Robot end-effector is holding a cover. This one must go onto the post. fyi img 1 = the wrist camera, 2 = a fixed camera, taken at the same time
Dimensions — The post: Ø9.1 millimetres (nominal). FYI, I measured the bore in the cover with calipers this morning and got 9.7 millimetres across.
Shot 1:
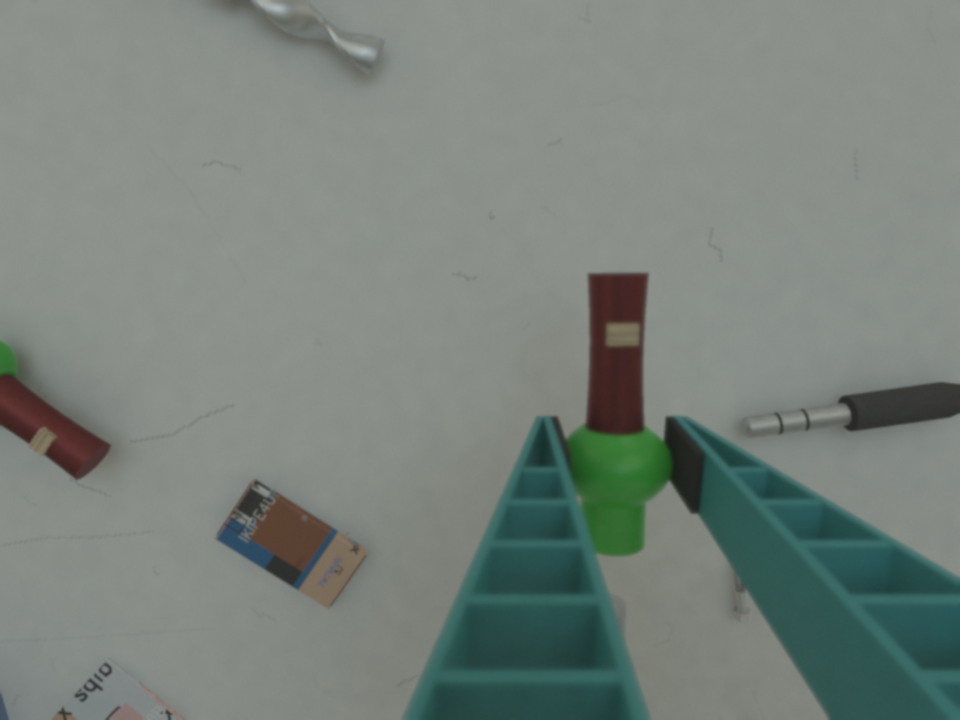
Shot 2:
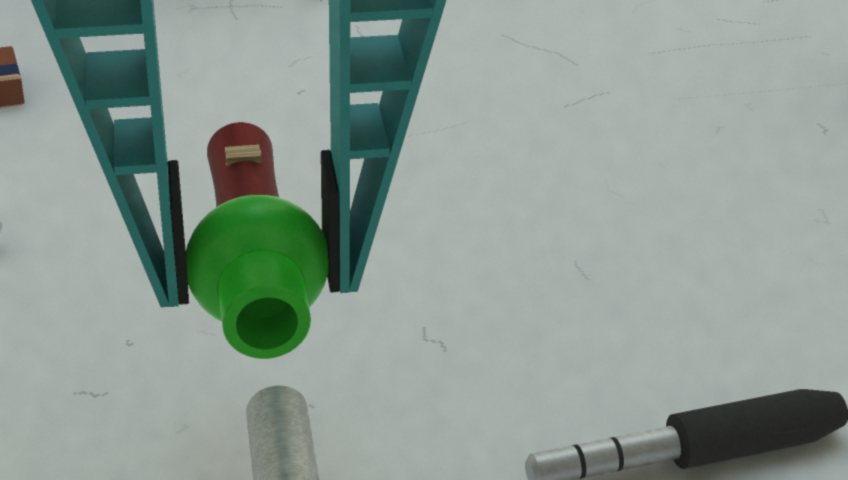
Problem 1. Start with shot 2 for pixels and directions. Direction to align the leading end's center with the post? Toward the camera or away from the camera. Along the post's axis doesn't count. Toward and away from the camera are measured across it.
Away
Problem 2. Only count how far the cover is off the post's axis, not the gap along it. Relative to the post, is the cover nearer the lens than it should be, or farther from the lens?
Nearer
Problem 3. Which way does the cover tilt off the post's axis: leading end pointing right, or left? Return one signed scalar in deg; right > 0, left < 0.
1
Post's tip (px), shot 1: (605, 602)
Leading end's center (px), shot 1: (612, 542)
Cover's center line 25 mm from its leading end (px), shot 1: (614, 431)
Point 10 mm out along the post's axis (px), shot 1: (607, 561)
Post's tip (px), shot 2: (276, 410)
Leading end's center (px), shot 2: (267, 323)
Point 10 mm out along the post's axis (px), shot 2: (271, 371)
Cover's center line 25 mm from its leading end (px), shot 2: (254, 242)
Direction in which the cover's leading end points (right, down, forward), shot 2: [0.17, 0.51, -0.84]
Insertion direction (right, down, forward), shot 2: [0.16, 0.51, -0.85]
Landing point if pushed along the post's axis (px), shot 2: (275, 385)
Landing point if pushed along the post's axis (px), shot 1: (609, 613)
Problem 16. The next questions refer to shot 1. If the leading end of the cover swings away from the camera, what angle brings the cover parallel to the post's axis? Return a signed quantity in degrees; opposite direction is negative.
0
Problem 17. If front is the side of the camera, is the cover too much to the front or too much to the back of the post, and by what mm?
Too much to the front, 4 mm.
